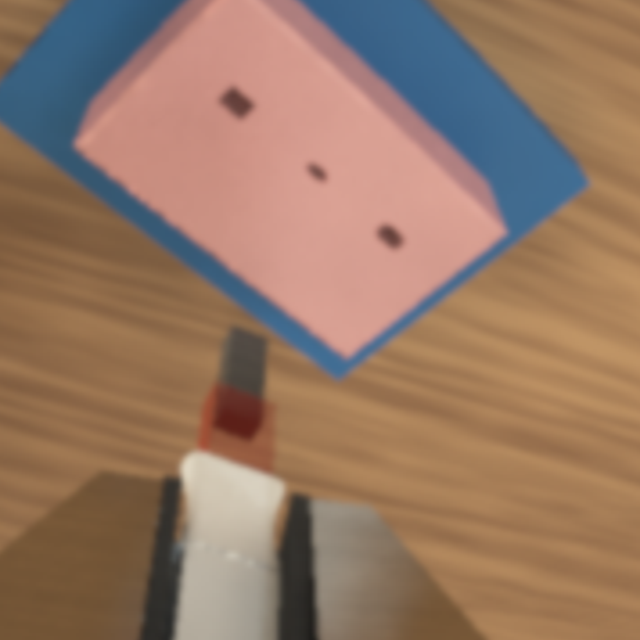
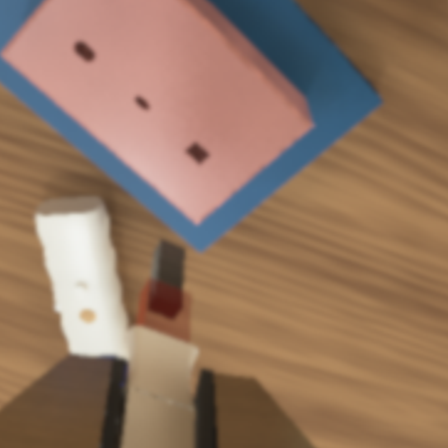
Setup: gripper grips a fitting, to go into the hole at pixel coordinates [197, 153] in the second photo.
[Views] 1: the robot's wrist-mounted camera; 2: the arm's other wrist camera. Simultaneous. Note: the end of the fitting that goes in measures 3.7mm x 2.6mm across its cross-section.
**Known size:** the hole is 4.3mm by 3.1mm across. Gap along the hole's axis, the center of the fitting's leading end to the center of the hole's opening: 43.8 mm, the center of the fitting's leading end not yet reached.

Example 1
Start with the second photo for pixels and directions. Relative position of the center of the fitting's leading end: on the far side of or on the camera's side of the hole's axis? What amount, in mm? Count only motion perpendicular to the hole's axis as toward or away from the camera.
Camera's side, 5 mm
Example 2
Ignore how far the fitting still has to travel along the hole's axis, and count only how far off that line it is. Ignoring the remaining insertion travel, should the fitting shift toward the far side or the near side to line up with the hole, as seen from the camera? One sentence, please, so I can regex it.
It should shift toward the far side.
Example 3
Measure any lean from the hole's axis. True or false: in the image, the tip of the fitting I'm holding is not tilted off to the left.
False
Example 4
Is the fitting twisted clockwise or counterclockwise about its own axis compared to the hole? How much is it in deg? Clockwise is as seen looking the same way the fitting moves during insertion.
Can't tell exactly from this view: probably between 2° counterclockwise and 35° counterclockwise. I'd look again from closer, or from another side.
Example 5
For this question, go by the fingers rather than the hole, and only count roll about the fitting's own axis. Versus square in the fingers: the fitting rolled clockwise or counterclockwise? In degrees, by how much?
Can't tell exactly from this view: somewhere between 33° clockwise and 1° counterclockwise. A closer look or another angle would help.
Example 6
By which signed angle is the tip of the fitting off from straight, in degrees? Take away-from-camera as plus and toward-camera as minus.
-2°
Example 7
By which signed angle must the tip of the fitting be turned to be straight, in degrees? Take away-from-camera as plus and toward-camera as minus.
+2°
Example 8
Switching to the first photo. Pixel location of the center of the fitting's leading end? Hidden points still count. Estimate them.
(244, 340)
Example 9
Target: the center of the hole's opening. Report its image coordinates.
(236, 103)
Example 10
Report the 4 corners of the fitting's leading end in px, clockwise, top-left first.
(232, 323), (267, 337), (256, 356), (221, 342)
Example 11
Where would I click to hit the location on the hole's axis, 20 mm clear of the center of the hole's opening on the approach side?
(231, 174)
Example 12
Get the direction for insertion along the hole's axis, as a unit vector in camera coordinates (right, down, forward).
[-0.04, -0.61, 0.79]
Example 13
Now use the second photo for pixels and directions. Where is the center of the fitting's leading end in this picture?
(169, 249)
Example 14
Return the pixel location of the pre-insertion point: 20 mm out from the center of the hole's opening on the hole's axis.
(192, 202)
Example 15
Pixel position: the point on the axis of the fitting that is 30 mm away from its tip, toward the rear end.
(156, 414)
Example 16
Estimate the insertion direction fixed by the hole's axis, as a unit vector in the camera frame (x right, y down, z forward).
[0.03, -0.56, 0.83]
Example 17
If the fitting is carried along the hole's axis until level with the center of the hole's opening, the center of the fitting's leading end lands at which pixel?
(188, 127)
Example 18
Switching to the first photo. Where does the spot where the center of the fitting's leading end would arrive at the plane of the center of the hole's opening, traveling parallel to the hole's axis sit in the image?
(251, 140)
